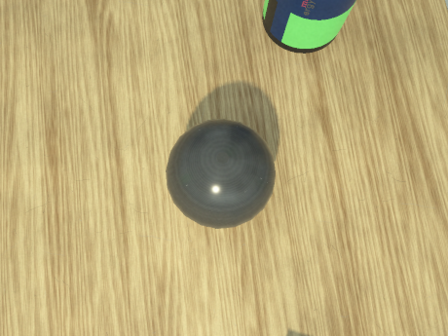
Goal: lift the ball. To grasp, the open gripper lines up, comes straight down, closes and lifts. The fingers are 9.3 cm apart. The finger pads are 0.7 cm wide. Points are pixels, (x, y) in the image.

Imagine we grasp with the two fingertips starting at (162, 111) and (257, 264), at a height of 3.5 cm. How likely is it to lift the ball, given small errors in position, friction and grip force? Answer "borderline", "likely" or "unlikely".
borderline
